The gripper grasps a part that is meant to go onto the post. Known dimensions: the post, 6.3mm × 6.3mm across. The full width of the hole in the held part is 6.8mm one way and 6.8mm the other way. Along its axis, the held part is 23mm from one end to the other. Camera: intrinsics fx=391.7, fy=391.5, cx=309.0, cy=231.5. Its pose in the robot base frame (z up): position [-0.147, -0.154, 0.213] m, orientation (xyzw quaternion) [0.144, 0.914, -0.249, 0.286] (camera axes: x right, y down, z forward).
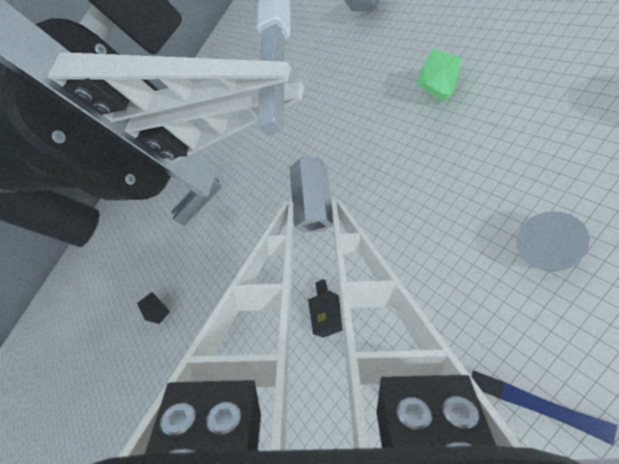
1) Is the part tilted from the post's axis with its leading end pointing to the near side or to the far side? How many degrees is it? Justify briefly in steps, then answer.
Leading end at (308, 165)
20 mm back along its center line: (313, 217)
If it were straight, that would be at (309, 214)
The difference has a component of 2.9 px to the far side
At about 1.4 px/mm, that's 2.9 / 1.4 = 2.1 mm
Its tail end leans asin(2.1 / 20) = 6° that way, so its leading end points to the near side
Answer: 6° to the near side

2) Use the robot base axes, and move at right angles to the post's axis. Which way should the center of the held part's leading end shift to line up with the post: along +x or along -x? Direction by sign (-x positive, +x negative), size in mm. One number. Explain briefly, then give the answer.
Move right ≈ -12.5 mm, along [-0.77, 0.09, -0.63]
Move to the far side ≈ -18.2 mm, along [0.62, -0.13, -0.78]
x: -12.5 × -0.77 + -18.2 × 0.62 = -1.7 mm
Answer: 1.7

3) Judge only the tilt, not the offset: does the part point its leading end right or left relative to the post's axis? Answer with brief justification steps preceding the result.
Leading end at (308, 165)
20 mm back along its center line: (313, 217)
If it were straight, that would be at (309, 214)
The difference has a component of 4.2 px right
At about 2.94 px/mm, that's 4.2 / 2.94 = 1.4 mm
Its tail end leans asin(1.4 / 20) = 4° that way, so its leading end points left
Answer: Left

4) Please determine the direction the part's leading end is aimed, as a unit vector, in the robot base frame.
[-0.16, -0.97, 0.16]

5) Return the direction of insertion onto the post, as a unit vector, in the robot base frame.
[-0.15, -0.99, 0.04]

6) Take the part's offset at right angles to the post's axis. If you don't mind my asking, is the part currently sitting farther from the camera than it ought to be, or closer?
farther

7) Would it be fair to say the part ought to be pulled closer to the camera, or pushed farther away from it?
pulled

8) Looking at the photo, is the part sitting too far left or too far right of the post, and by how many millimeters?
Too far right, 12.5 mm

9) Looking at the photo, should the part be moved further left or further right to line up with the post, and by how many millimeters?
Further left, 12.5 mm

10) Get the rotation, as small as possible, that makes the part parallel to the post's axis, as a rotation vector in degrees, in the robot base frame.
[7, -1, 1]

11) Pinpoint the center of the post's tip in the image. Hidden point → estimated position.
(270, 129)

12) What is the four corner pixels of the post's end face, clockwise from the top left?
(259, 126), (273, 121), (282, 131), (268, 136)

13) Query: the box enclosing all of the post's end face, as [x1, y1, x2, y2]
[259, 121, 282, 136]

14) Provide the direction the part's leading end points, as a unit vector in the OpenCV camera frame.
[-0.09, -0.94, 0.34]

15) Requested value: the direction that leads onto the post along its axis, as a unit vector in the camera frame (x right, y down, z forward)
[-0.02, -0.90, 0.43]

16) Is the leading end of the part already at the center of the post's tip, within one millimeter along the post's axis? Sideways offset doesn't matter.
Yes

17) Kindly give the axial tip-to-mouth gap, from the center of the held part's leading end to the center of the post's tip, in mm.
1.0

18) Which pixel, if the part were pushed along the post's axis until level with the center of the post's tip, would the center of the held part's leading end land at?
(308, 163)
